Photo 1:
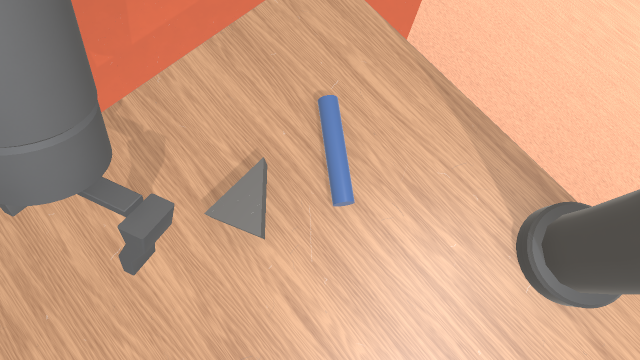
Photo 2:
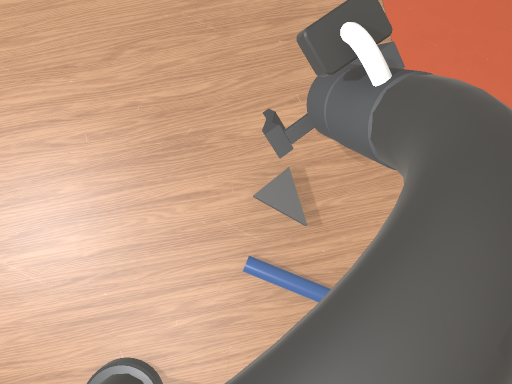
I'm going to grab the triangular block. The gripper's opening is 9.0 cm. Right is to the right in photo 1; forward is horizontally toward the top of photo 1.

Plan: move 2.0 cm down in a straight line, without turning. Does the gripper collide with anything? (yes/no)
no
